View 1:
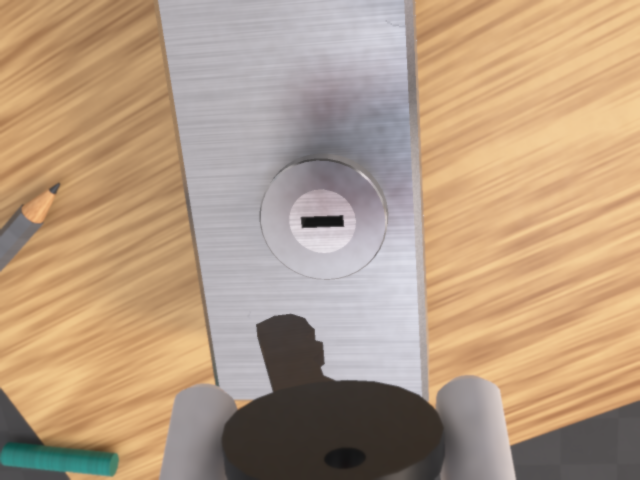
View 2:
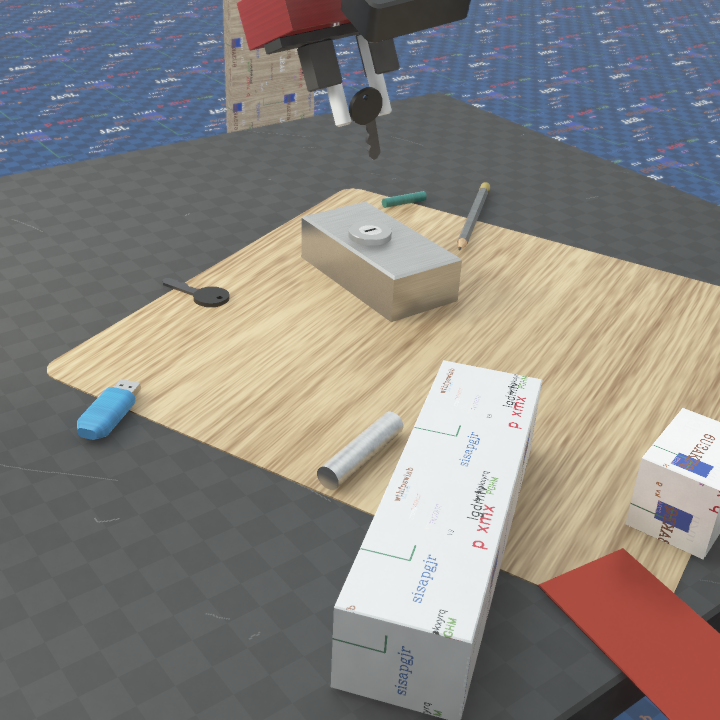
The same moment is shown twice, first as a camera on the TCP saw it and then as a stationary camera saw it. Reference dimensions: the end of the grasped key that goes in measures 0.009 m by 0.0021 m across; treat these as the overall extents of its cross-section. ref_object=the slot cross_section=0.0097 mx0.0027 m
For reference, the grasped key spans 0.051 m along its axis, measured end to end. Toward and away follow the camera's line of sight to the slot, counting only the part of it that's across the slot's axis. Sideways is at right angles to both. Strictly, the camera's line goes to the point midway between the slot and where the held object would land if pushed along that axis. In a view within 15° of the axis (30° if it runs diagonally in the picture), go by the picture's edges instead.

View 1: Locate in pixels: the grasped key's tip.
[283, 320]

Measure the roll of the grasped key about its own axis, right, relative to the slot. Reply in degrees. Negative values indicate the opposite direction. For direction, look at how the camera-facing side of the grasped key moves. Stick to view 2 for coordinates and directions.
-1

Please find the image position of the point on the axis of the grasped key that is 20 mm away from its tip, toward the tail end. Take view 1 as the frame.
[302, 368]

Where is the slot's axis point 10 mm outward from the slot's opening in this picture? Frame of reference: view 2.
[371, 216]

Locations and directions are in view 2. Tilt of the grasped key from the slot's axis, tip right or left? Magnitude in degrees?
10° right

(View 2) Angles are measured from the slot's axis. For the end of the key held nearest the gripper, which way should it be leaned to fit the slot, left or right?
right

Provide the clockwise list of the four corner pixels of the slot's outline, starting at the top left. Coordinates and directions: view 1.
[300, 216], [343, 215], [344, 226], [301, 228]

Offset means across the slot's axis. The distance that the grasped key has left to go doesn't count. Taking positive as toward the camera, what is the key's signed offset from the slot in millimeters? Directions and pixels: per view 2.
+1.6 mm

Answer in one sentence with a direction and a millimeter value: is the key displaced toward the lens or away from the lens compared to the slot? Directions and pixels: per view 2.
It is displaced 1.6 mm toward the lens.

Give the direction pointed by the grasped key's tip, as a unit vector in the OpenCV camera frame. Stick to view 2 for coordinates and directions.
[0.14, 0.64, 0.75]

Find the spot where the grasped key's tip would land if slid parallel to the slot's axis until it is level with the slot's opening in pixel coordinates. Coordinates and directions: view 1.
[324, 215]

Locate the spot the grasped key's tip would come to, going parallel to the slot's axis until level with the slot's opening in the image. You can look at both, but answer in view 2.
[370, 231]

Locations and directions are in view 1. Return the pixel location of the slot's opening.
[322, 221]

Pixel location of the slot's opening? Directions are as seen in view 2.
[370, 230]

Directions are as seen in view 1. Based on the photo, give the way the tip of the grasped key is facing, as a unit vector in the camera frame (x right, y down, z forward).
[-0.18, -0.20, 0.96]

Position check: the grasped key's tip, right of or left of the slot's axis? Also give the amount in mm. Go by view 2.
0.3 mm right

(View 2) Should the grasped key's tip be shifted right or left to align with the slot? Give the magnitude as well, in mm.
0.3 mm left

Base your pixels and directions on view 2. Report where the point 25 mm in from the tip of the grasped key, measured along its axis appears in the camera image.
[369, 126]

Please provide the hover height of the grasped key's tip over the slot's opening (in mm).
50.6

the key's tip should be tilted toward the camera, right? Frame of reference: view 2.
yes

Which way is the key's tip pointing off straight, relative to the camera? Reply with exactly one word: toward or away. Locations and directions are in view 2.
away

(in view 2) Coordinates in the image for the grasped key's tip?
[374, 158]
